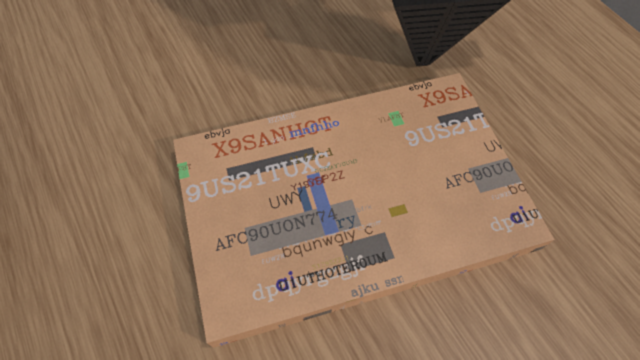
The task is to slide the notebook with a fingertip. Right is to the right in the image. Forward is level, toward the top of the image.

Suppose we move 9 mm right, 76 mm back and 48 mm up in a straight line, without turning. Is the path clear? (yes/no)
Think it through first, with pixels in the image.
Path of the gripper's tip: (420, 57) to (489, 119)
Height above the table: 4 mm to 52 mm
Nothing is in the way.
Answer: yes
